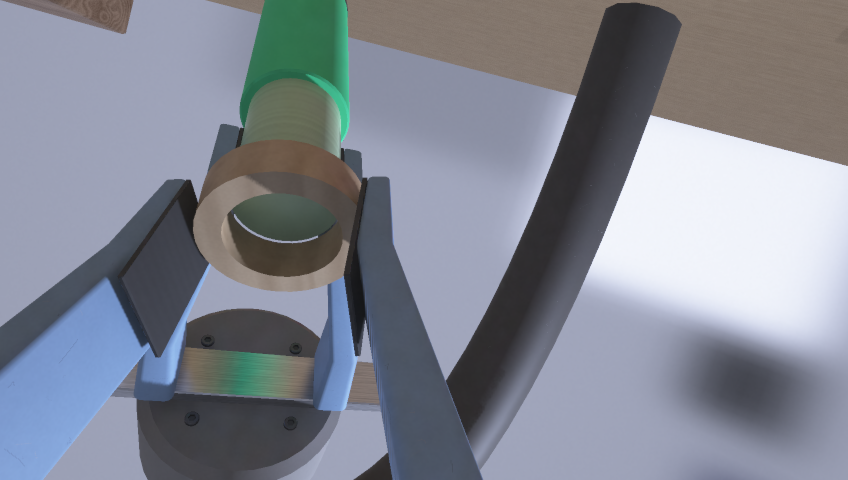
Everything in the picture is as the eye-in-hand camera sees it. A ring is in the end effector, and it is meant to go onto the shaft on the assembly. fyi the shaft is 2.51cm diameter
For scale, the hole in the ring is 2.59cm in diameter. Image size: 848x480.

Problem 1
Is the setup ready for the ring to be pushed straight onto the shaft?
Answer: Yes. It's lined up and straight, so slide it straight on.
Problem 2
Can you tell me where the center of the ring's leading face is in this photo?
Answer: (286, 204)
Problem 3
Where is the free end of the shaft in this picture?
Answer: (286, 203)
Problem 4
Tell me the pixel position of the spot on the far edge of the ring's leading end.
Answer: (280, 257)
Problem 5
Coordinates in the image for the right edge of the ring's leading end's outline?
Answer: (364, 213)
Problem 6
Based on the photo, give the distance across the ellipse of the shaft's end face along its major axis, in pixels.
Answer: 111
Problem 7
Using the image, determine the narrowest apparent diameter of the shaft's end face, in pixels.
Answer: 80
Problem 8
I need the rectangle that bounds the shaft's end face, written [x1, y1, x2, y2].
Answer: [230, 160, 340, 241]
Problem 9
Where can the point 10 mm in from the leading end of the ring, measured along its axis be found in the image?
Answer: (283, 234)
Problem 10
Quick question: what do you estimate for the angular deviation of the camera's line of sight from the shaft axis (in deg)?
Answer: 42
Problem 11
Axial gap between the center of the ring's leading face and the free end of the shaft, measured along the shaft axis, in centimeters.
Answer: 0.03 cm
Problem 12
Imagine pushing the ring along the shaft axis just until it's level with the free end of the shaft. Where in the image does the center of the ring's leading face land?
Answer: (286, 203)
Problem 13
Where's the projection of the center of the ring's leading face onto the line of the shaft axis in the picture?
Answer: (286, 204)
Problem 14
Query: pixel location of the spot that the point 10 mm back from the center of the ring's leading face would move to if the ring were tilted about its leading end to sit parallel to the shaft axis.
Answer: (283, 234)
